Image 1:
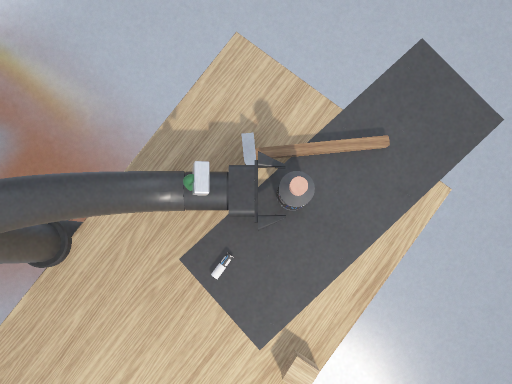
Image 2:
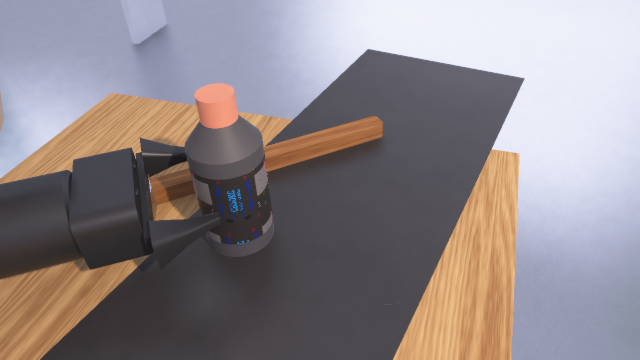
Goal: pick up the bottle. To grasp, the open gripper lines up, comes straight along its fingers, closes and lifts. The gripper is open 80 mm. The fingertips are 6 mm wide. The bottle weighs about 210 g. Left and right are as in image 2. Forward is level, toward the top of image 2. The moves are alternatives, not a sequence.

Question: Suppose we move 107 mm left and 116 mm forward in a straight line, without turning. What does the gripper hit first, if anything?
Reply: Nothing

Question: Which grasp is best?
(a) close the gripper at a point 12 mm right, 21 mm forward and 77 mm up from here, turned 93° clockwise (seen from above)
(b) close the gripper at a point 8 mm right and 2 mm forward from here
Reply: (b)

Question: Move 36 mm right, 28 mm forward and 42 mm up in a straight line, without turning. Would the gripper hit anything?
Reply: Yes

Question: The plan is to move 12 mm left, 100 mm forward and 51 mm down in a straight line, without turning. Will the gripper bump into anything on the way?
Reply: Yes
